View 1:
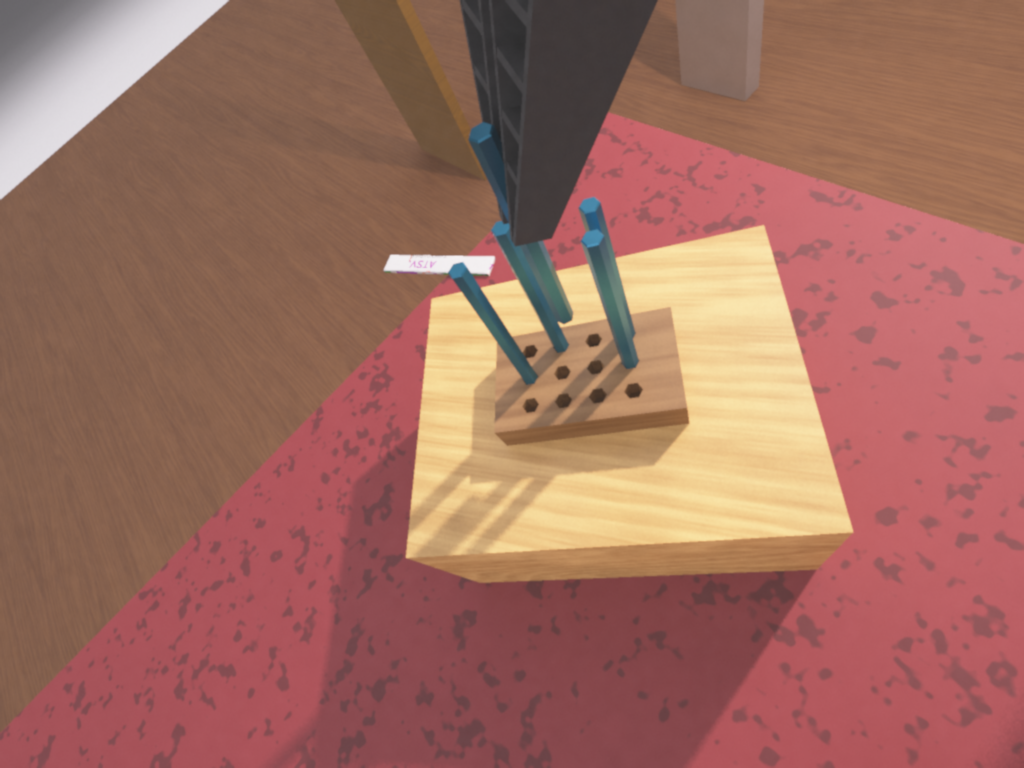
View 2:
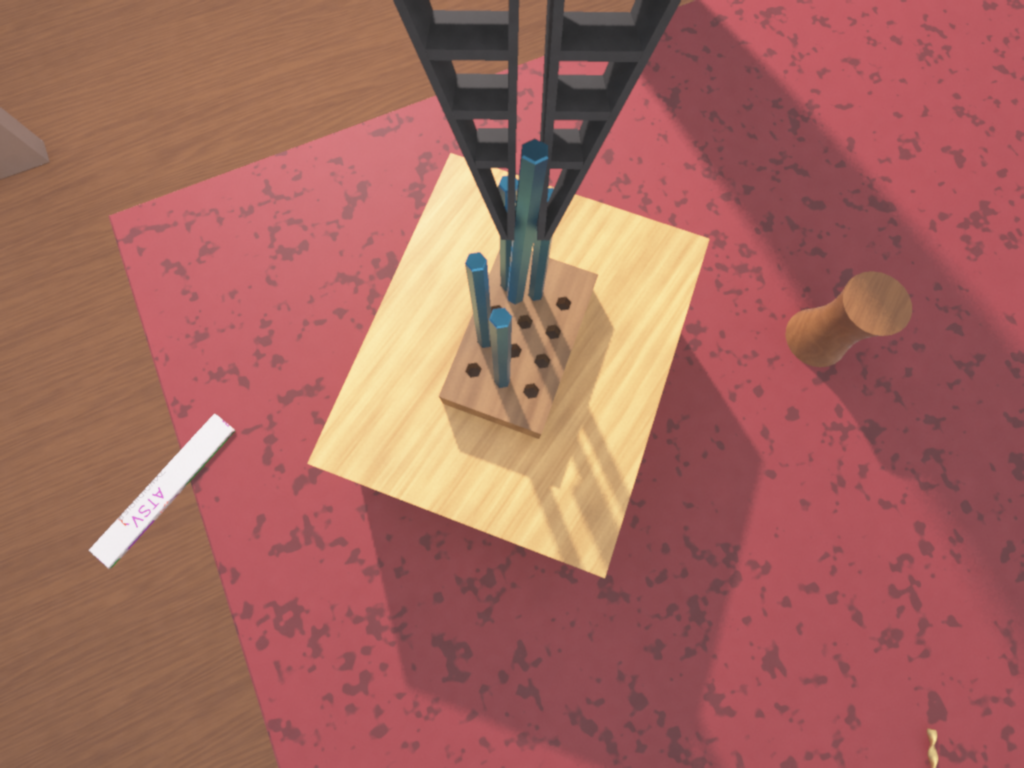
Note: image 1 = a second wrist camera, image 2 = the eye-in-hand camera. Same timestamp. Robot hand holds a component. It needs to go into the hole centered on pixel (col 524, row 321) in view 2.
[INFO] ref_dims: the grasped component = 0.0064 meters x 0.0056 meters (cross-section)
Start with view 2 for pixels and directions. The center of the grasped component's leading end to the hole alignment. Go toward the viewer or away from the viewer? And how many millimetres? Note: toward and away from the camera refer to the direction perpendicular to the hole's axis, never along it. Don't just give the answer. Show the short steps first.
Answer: View 2: lower end at [515, 296], hole at [524, 321]
View 1: lower end at [565, 317], hole at [595, 367]
Let g be the gap along the axis, d the offset away from view 2's camera, and s the offset to the right in view 2
s ≈ -4.4 mm
In view 2 it looks 8.4 mm out along the axis: 0.35 g + 0.94 d + 0.03 s = 8.4
In view 1 it looks 19.8 mm out along the axis: 0.51 g - 0.86 s = 19.8
Solving: g = 31.4 mm, d = -2.6 mm
=> away, 2.6 mm

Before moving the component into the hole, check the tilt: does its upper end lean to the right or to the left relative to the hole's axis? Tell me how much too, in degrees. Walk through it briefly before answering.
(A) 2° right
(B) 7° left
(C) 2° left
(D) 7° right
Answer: Lower end at [515, 296]
50 mm back along its center line: [525, 220]
If it were straight, that would be at [518, 219]
The difference has a component of 7.0 px to the right
At about 3.85 px/mm, that's 7.0 / 3.85 = 1.8 mm
Its upper end leans asin(1.8 / 50) = 2° that way, so its lower end points to the left
=> A

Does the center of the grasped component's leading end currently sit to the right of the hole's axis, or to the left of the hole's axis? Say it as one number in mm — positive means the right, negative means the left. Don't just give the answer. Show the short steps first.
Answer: Lower end at [515, 296], hole at [524, 321]
Gap along the axis ≈ 31.3 mm
Pushed straight in, it lands at [513, 327]
Its miss has a component of 10.6 px to the left
Scale that way ≈ 2.44 px/mm
Offset = 10.6 / 2.44 = 4.3 mm
=> -4.3

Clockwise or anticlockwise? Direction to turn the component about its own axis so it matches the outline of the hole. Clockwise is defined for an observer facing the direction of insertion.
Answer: clockwise
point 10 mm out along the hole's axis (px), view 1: [590, 354]
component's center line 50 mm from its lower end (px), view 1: [519, 217]
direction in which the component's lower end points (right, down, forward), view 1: [0.32, 0.41, 0.85]
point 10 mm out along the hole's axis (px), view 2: [525, 312]
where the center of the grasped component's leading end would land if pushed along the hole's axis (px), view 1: [585, 361]

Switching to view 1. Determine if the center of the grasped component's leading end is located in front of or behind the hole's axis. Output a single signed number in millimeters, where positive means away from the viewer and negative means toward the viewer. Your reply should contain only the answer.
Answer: 4.4

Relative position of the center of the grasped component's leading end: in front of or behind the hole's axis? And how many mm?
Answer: behind, 4.4 mm
